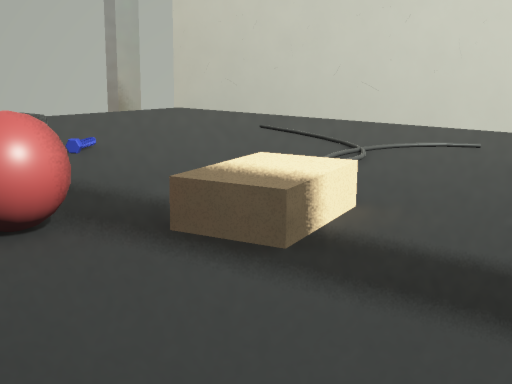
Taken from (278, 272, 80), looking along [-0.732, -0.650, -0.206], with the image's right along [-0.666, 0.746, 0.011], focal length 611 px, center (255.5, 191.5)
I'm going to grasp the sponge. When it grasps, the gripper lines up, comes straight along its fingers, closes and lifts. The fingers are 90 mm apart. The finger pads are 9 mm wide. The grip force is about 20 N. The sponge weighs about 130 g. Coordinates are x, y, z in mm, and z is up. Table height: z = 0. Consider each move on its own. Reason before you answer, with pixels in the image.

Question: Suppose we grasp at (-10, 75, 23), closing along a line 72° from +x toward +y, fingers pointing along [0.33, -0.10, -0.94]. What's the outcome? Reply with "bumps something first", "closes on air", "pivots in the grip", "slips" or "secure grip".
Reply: Open fingertips: (289, 154) and (387, 177)
Their height above the table: 23 mm
Way in: clear.
The fingers overlap it by 5 mm from their tips.
They meet a corner or a slope.
That's too steep for friction to hold.
Answer: slips

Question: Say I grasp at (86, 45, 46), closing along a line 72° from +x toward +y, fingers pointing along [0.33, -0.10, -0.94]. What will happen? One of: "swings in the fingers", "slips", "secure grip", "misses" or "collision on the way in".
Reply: Open fingertips: (136, 124) and (209, 143)
Their height above the table: 46 mm
Way in: clear.
Between the pads: nothing. They close 19 mm short of it.
Answer: misses
